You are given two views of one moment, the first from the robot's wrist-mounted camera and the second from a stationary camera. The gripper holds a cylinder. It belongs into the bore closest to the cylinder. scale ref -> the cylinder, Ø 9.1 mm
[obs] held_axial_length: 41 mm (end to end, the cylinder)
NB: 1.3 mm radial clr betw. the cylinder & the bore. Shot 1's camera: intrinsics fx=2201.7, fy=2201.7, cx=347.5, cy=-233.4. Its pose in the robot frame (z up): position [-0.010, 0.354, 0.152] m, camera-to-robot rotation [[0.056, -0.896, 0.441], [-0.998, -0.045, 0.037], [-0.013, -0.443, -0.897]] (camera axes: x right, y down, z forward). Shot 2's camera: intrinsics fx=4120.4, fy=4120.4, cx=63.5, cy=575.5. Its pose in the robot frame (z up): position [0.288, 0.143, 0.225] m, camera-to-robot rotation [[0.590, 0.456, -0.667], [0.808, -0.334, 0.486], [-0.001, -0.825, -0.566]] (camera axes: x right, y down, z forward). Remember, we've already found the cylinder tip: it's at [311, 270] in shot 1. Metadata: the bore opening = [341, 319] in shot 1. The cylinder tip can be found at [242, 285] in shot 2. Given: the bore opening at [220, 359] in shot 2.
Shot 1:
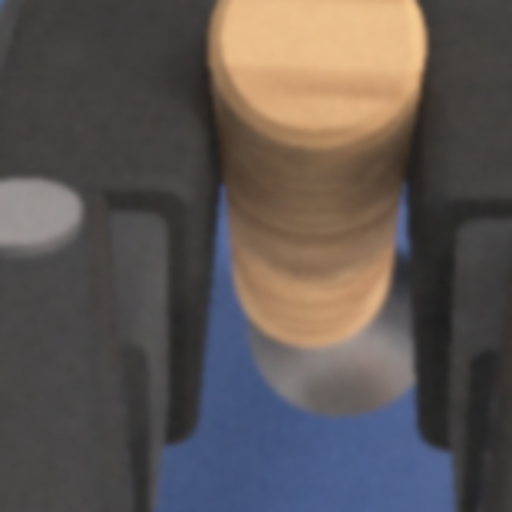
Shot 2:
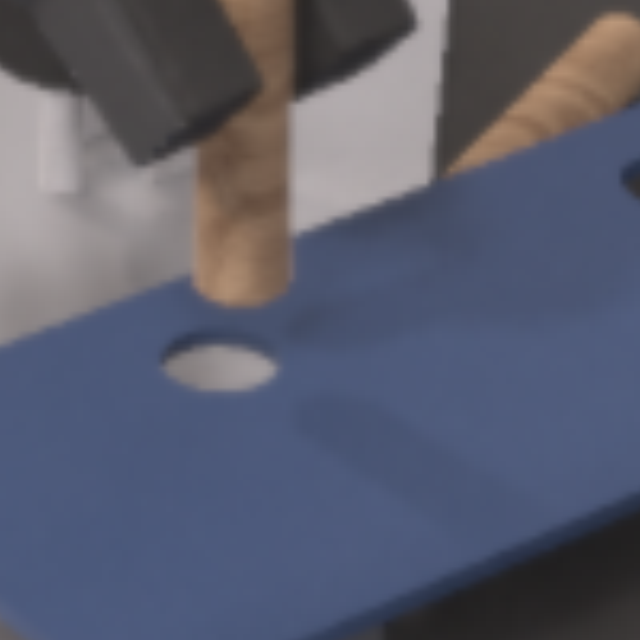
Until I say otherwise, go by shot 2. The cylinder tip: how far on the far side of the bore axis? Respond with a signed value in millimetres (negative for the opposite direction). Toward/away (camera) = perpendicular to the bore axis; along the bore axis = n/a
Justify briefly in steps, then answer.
Shot 2: leading end at [242, 285], bore at [220, 359]
Shot 1: leading end at [311, 270], bore at [341, 319]
Let g be the gap along the axis, d the offset away from shot 2's camera, and s the offset to the right in shot 2
s ≈ 1.9 mm
In shot 2 it looks 7.2 mm out along the axis: 0.85 g + 0.52 d = 7.2
In shot 1 it looks 2.9 mm out along the axis: 0.21 g - 0.67 d + 0.71 s = 2.9
Solving: g = 8.3 mm, d = 0.3 mm
Final answer: +0.3

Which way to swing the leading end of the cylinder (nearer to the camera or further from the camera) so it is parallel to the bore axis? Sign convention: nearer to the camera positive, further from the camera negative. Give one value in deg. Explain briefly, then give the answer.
Leading end at [242, 285]
20 mm back along its center line: [241, 103]
If it were straight, that would be at [247, 100]
The difference has a component of 2.2 px nearer to the camera
At about 5.02 px/mm, that's 2.2 / 5.02 = 0.4 mm
Its upper end leans asin(0.4 / 20) = 1° that way, so its leading end points further from the camera
Final answer: +1
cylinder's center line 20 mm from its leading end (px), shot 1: [313, 176]
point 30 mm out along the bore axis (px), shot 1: [331, 188]
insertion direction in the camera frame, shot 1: [0.01, 0.44, 0.90]
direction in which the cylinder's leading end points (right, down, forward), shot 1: [-0.02, 0.44, 0.90]
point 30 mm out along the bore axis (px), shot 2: [227, 85]
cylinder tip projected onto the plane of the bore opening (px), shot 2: [240, 358]
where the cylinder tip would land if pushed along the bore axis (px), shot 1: [315, 301]
